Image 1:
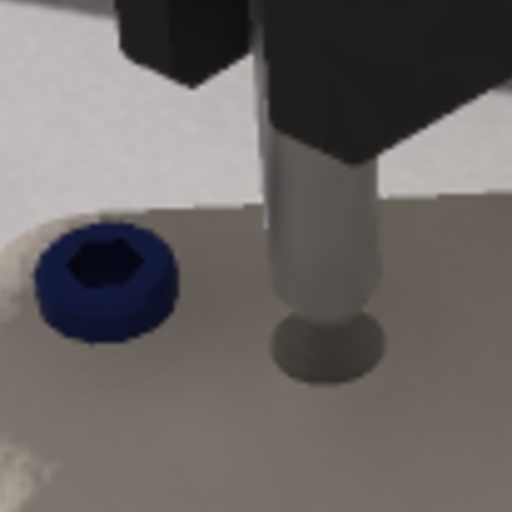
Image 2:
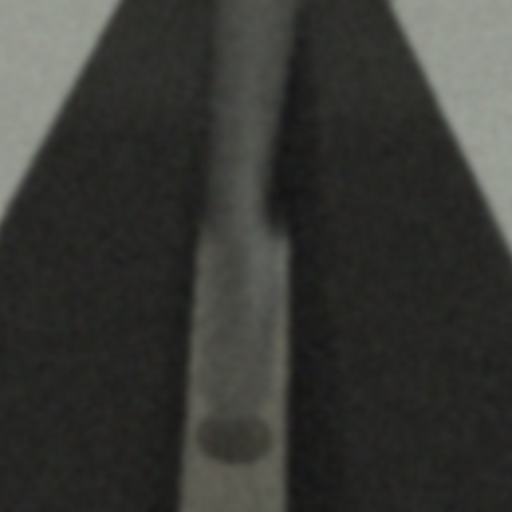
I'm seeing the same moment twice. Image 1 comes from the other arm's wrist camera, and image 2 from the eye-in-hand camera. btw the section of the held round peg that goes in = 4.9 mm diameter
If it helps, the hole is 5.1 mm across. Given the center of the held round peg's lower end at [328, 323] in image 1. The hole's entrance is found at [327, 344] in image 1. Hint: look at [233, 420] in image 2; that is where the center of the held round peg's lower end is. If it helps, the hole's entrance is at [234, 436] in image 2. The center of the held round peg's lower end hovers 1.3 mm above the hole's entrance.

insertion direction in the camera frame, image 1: [0.00, 0.75, 0.66]
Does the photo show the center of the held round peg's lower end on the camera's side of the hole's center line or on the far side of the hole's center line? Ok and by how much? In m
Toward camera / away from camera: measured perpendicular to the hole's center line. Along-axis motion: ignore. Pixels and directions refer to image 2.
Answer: 0.0000 m
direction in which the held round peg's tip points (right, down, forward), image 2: [-0.01, 0.86, 0.52]
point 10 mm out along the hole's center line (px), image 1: [318, 171]
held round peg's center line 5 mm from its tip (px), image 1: [323, 237]
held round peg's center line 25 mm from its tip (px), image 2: [251, 68]
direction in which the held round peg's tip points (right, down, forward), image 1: [0.00, 0.75, 0.66]
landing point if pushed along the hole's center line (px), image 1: [329, 345]
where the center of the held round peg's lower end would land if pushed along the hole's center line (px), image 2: [232, 436]
